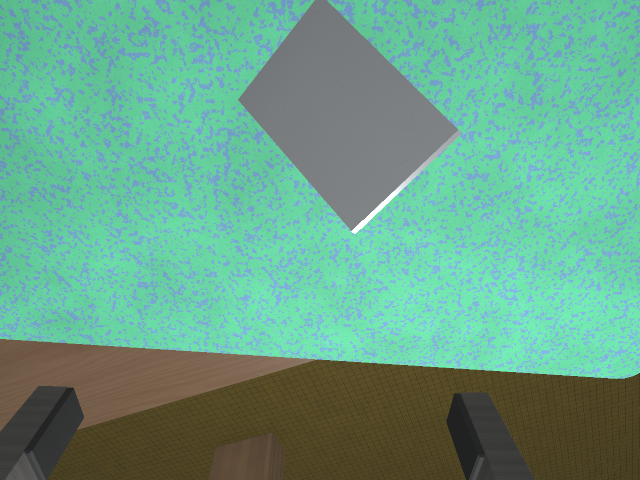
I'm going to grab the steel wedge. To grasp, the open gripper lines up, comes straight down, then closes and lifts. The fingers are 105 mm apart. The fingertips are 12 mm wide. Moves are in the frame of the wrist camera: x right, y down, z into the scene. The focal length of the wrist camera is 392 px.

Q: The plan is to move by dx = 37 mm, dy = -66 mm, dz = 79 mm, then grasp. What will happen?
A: It slips out as the fingers close.

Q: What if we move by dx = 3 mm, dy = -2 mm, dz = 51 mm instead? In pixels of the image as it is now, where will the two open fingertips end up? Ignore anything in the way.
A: (163, 346) and (417, 351)

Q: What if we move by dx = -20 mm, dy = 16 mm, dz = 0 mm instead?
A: (8, 459) and (379, 462)

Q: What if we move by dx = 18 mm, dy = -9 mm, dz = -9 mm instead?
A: (130, 382) and (529, 388)
